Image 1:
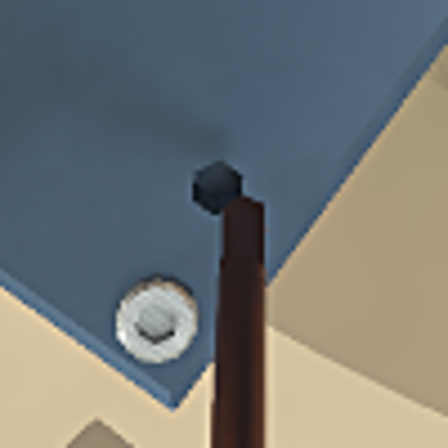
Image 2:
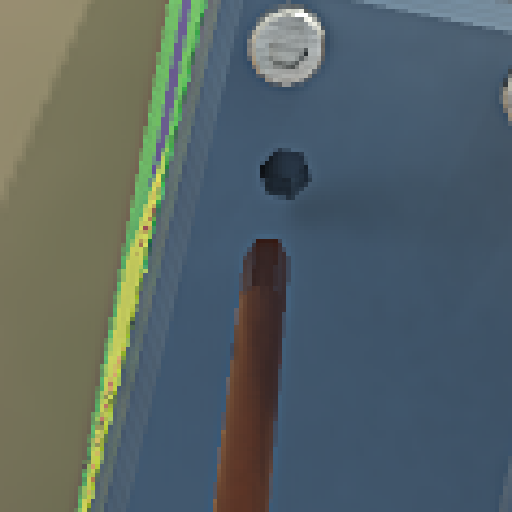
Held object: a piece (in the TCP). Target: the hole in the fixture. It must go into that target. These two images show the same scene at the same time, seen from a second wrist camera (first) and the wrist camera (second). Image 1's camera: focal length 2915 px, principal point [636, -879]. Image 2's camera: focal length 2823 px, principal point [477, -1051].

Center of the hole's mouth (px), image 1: [217, 188]
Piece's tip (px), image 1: [244, 216]
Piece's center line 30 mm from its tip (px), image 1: [238, 430]
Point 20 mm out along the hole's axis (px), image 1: [203, 287]
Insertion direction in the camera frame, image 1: [-0.10, 0.04, 0.99]
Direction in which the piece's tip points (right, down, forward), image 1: [-0.12, -0.05, 0.99]
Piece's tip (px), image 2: [266, 258]
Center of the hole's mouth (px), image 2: [285, 173]
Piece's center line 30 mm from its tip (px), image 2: [248, 434]
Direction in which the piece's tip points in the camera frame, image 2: [-0.04, 0.10, 0.99]
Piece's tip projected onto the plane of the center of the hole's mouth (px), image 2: [263, 202]
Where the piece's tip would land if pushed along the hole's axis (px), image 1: [249, 170]
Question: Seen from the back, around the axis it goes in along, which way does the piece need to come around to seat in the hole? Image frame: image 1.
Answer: Clockwise
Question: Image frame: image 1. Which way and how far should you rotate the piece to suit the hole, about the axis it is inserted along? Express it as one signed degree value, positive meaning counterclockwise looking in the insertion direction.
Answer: -11°
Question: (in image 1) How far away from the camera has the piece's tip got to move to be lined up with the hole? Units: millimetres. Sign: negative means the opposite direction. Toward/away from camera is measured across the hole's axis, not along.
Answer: +1.5
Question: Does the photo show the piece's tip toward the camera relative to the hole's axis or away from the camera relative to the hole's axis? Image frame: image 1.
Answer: Toward
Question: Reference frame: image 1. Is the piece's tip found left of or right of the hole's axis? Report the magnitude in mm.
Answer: Right, 2.1 mm
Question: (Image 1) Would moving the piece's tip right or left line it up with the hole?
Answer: Left
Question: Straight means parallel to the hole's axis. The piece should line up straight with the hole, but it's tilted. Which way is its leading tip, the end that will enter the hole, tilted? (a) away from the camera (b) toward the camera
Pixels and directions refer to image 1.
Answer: b
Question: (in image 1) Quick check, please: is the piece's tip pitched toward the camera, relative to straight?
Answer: Yes
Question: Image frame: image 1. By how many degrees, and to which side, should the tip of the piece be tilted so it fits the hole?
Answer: 2° to the right
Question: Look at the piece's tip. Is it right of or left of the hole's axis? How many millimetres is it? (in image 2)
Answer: Left, 1.7 mm
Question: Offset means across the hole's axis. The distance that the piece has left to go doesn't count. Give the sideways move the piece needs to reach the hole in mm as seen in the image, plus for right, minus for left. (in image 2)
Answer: +1.7 mm
